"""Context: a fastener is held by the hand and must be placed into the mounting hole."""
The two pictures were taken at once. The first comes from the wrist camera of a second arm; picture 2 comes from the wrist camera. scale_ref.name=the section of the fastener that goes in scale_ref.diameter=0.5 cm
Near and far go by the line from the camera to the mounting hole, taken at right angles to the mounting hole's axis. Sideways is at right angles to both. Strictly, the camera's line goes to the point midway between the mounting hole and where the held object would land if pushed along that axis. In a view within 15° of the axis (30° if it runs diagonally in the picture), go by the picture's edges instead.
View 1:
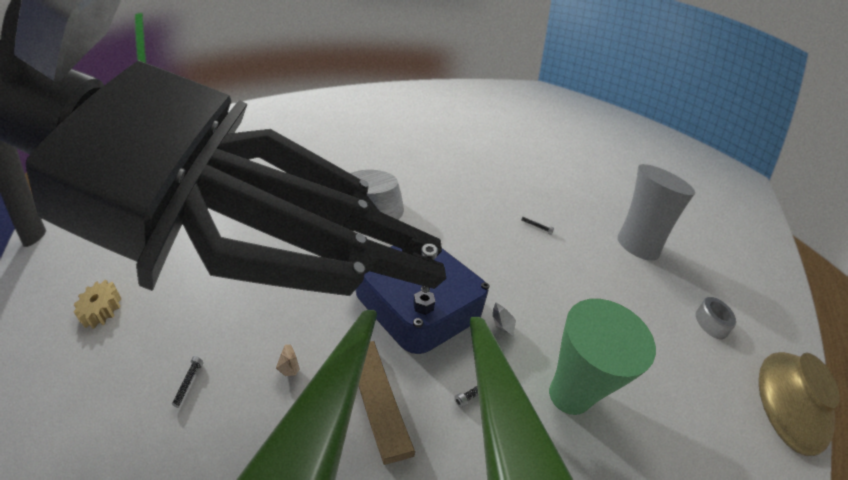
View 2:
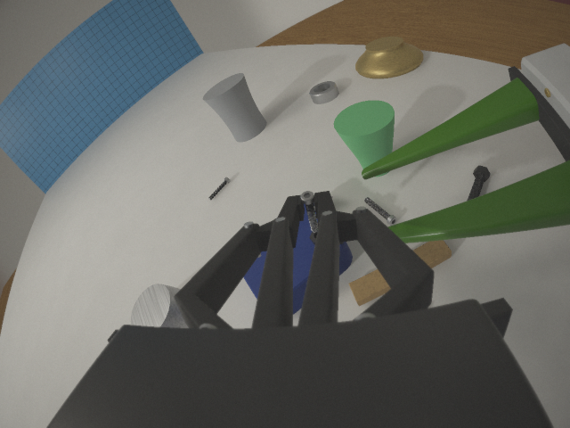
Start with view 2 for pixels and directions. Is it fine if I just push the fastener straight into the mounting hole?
No. Tilt the fastener's back end 11° to the left and 8° further from the camera, pivoting on its tip. Then slide it straight in.
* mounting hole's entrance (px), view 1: (424, 297)
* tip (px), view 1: (425, 289)
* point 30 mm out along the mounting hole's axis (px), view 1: (430, 255)
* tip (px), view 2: (315, 229)
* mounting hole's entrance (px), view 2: (318, 234)
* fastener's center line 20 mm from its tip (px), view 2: (310, 210)
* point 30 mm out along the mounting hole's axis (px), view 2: (301, 206)
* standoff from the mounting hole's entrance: 6.6 mm
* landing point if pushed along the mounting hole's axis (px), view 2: (318, 235)
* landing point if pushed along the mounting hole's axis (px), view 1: (424, 298)
